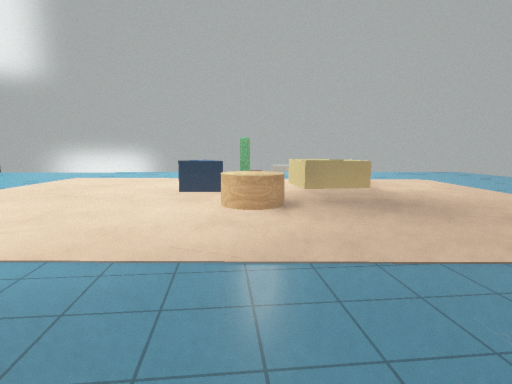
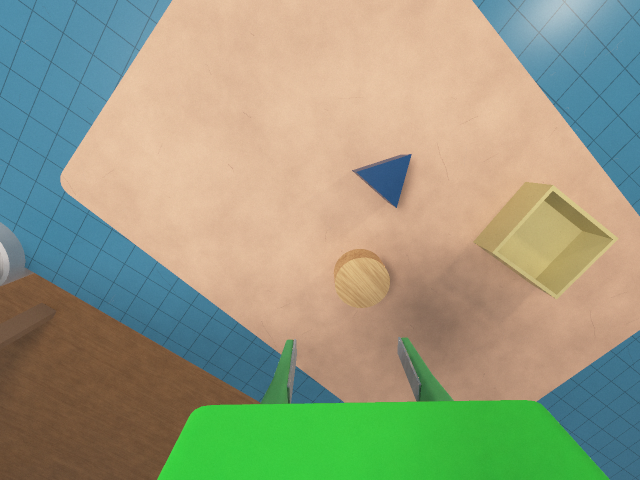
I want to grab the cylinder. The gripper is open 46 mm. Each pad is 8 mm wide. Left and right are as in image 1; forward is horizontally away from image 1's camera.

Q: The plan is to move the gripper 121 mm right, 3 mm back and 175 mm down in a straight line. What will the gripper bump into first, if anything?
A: Nothing
